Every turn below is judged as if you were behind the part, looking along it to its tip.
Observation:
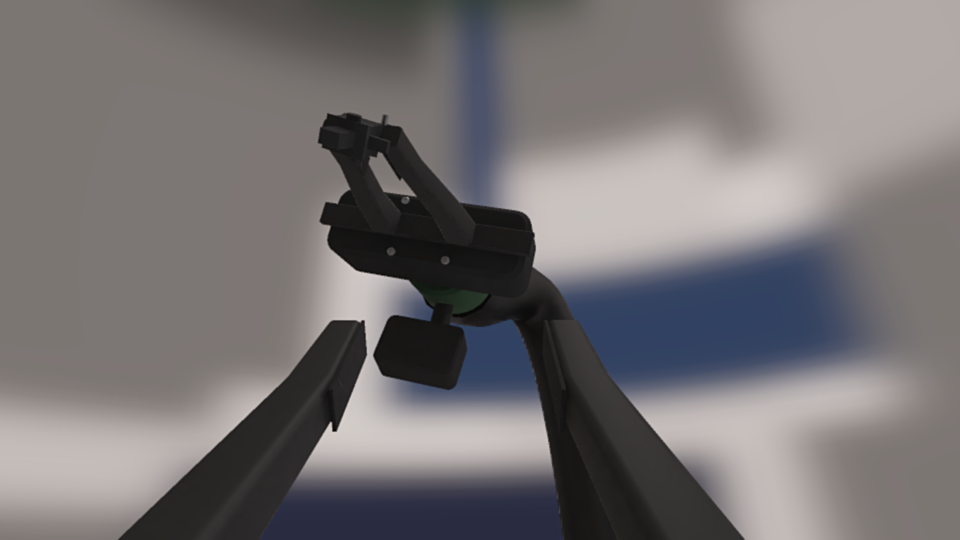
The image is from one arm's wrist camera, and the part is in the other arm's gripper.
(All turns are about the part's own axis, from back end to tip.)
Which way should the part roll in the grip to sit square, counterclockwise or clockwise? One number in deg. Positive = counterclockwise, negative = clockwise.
-10
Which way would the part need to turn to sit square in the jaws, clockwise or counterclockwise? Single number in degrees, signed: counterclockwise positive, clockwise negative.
-10
